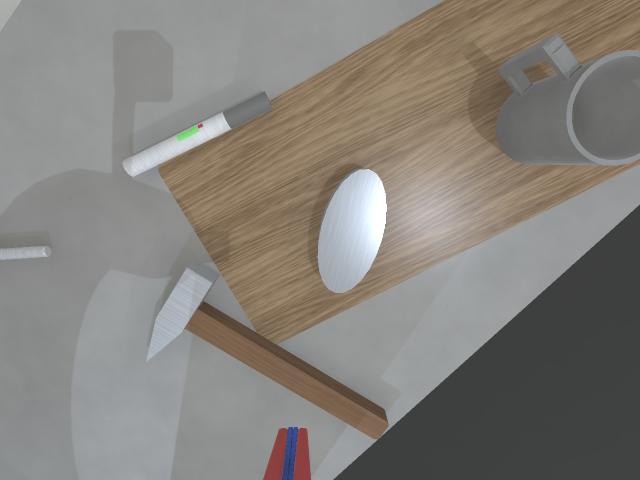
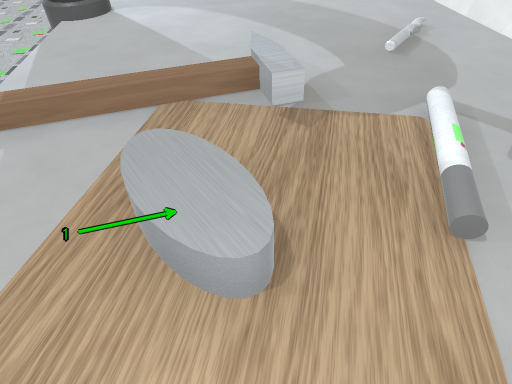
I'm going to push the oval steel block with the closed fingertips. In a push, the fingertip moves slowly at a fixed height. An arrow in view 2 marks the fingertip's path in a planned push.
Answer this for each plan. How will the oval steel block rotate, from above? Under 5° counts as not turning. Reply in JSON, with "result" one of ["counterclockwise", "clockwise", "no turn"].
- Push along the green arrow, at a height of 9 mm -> {"result": "no turn"}
